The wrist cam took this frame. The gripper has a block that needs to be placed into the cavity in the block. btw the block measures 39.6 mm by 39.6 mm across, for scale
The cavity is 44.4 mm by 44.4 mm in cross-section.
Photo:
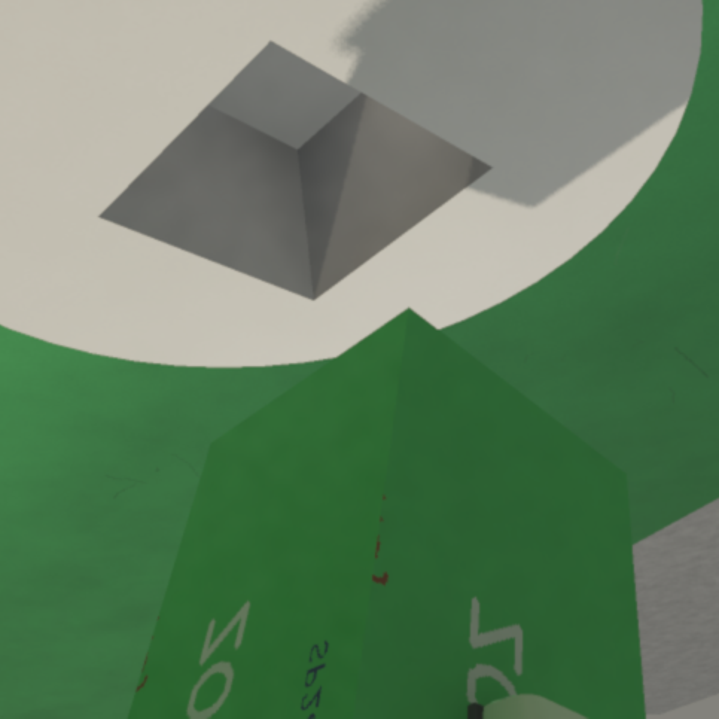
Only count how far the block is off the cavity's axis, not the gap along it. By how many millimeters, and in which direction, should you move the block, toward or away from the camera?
3.1 mm toward the camera
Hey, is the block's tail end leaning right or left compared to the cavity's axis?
Left
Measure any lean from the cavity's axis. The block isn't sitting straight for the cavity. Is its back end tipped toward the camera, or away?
Toward
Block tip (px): (412, 457)
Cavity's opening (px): (295, 192)
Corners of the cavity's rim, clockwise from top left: (270, 40), (493, 167), (313, 301), (97, 217)
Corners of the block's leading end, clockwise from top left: (211, 442), (409, 306), (626, 473), (415, 571)
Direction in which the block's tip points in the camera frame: [0.14, -0.67, 0.73]
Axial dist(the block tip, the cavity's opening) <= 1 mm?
No
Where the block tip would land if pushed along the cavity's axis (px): (371, 195)
